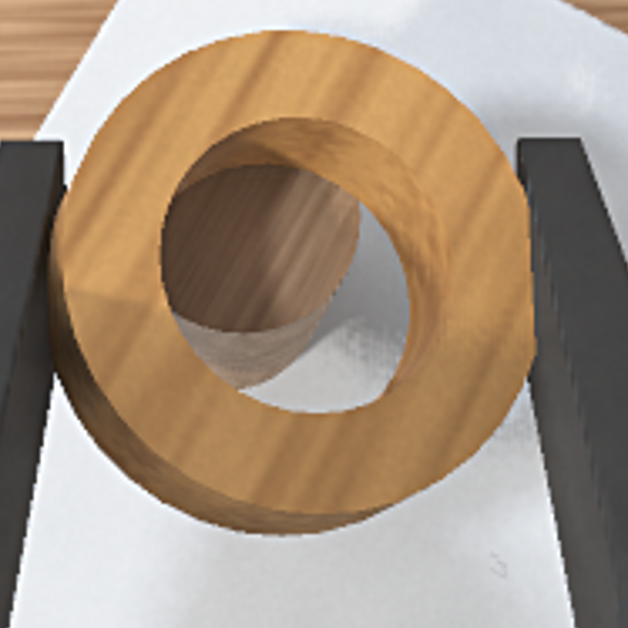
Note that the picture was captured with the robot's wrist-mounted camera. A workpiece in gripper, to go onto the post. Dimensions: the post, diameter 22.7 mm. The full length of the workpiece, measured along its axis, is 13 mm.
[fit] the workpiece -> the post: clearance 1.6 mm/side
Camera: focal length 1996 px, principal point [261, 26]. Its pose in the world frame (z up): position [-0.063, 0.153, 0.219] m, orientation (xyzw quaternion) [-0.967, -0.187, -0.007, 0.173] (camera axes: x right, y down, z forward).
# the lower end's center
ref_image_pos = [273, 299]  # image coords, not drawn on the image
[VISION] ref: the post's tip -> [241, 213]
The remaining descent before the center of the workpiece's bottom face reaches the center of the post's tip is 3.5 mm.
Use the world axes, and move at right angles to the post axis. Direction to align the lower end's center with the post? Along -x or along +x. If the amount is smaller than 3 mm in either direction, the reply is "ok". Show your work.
Move right ≈ -2.7 mm, along [0.93, 0.36, 0.00]
Move down in the image ≈ -8.8 mm, along [0.36, -0.93, 0.00]
x: -2.7 × 0.93 + -8.8 × 0.36 = -5.7 mm
Answer: -x
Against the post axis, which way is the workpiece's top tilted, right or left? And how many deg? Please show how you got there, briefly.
Lower end at [273, 299]
10 mm back along its center line: [300, 270]
If it were straight, that would be at [283, 275]
The difference has a component of 17.4 px right
At about 11.49 px/mm, that's 17.4 / 11.49 = 1.5 mm
Its top leans asin(1.5 / 10) = 9° that way, so its lower end points left
Answer: 9 deg right
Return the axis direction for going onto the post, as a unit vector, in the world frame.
[0.00, 0.00, -1.00]
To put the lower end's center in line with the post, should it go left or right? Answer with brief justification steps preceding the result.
Lower end at [273, 299], post at [241, 213]
Gap along the axis ≈ 3.5 mm
Pushed straight on, it lands at [270, 306]
Its miss has a component of 29.2 px right
Scale that way ≈ 10.65 px/mm
Offset = 29.2 / 10.65 = 2.7 mm
Answer: left
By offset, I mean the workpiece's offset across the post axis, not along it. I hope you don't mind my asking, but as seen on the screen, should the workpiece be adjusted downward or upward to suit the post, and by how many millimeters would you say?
Upward, 8.8 mm
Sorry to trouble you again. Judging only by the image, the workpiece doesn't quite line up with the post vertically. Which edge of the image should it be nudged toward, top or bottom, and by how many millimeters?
Top, 8.8 mm
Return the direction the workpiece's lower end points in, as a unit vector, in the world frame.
[-0.12, -0.10, -0.99]
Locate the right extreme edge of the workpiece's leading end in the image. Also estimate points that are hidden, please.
[493, 311]
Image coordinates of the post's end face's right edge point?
[360, 216]
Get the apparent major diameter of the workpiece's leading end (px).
467
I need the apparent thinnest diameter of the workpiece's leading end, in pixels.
437
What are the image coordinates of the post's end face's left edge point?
[120, 211]
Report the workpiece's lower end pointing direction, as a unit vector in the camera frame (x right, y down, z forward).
[-0.23, 0.37, 0.90]
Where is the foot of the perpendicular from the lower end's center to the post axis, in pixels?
[243, 204]
